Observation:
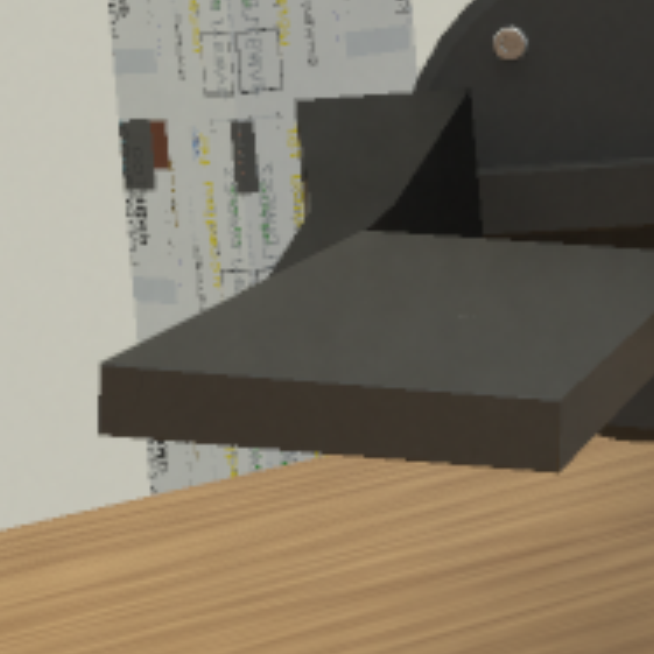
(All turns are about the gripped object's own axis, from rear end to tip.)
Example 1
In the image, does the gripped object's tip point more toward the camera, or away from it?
toward
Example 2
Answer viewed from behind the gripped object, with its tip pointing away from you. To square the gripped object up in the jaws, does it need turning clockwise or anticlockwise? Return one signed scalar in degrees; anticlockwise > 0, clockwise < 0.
-7
